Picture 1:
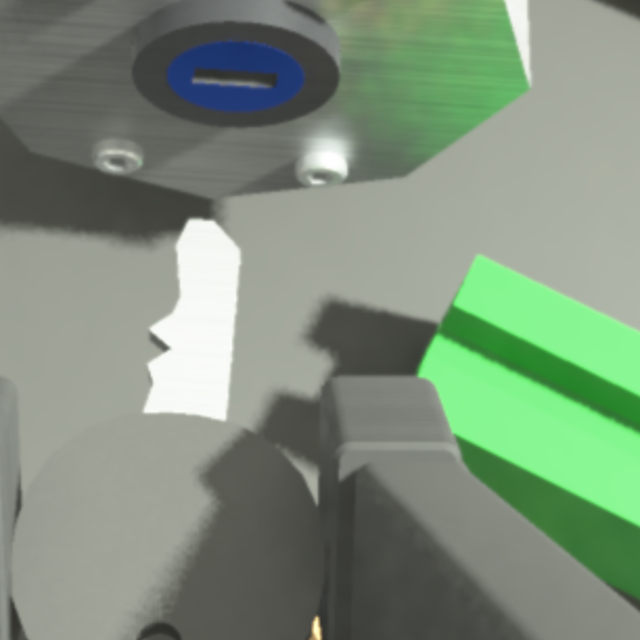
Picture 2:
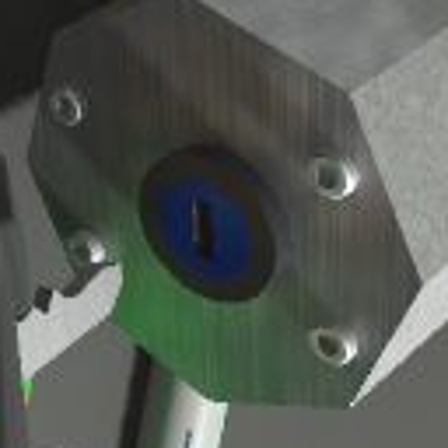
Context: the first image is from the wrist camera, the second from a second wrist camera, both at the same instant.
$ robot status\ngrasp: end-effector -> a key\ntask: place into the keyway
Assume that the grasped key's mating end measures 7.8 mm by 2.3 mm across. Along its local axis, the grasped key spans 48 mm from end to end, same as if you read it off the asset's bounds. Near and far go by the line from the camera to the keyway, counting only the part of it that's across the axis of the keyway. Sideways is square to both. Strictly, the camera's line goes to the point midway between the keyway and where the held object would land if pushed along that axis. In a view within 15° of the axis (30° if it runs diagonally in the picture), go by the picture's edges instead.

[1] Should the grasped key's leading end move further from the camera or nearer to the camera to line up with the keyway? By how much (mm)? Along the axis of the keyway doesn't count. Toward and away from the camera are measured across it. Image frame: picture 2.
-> Further, 2 mm
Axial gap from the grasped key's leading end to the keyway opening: 17 mm
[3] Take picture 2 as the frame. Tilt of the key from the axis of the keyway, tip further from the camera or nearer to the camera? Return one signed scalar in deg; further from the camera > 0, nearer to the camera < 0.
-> 6
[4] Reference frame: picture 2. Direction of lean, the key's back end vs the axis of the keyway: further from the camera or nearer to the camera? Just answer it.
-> Nearer
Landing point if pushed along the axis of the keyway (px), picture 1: (208, 76)
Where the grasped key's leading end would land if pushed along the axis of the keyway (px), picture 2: (200, 210)
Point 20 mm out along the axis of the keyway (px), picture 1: (228, 257)
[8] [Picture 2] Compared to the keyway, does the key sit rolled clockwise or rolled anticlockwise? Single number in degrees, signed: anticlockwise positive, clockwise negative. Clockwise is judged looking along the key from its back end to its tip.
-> 4
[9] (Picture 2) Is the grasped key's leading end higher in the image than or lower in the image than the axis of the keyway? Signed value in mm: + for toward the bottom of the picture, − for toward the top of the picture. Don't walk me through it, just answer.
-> -2
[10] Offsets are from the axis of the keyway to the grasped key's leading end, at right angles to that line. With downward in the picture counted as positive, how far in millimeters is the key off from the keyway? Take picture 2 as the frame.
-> -2 mm
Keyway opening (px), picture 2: (203, 230)
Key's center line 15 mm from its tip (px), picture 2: (35, 328)
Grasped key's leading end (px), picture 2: (113, 270)
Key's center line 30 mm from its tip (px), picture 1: (172, 514)
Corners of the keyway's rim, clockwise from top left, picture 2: (192, 198), (211, 204), (214, 261), (195, 255)
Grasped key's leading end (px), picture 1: (201, 226)
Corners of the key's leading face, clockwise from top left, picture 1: (189, 219), (213, 221), (213, 233), (189, 231)
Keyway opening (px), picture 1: (235, 77)
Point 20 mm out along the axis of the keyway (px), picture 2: (99, 303)
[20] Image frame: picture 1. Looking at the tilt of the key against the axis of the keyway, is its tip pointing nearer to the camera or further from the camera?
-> Further
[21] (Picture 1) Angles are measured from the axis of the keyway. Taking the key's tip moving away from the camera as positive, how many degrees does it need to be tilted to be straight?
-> -6°
